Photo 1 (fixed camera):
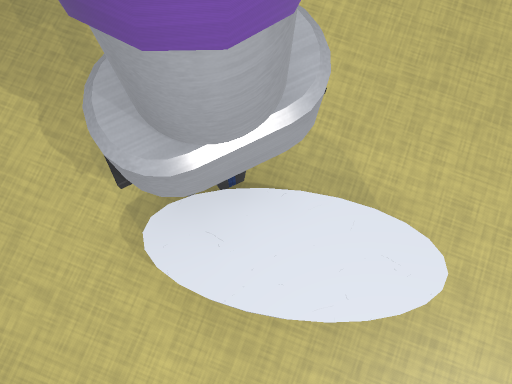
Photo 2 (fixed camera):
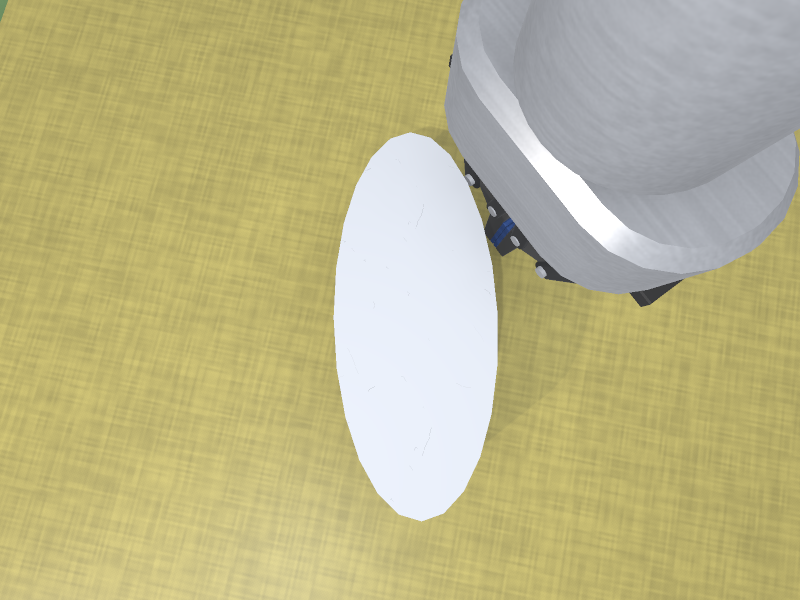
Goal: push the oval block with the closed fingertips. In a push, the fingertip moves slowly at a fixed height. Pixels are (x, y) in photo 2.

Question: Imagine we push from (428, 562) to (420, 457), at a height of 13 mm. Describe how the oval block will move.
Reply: It slides along with almost no turn.

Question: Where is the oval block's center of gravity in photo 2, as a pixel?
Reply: (413, 320)
